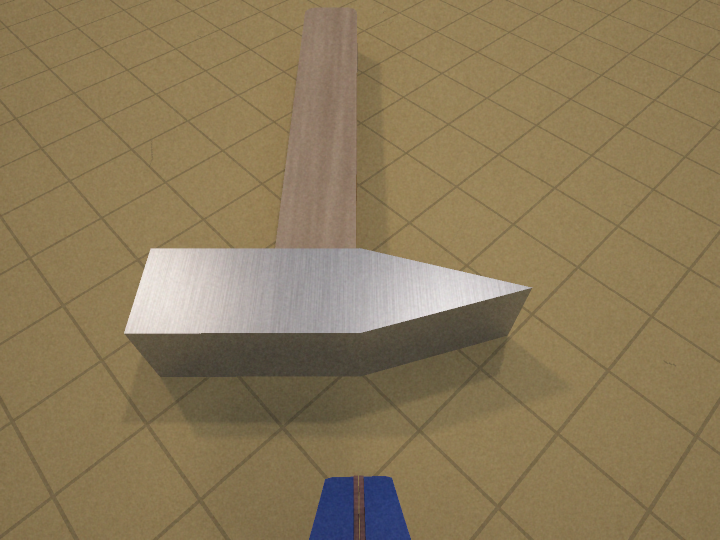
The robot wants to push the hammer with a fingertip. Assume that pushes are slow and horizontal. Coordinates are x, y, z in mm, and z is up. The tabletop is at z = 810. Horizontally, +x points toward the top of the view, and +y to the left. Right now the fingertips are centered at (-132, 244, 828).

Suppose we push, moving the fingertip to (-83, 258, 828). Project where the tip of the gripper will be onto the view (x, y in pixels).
(310, 299)

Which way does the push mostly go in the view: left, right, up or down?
up

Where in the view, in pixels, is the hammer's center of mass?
(304, 292)

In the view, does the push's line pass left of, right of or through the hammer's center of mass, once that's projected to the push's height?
Through it

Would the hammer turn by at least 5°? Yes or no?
No

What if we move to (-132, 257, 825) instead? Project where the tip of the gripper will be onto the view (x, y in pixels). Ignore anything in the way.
(303, 485)
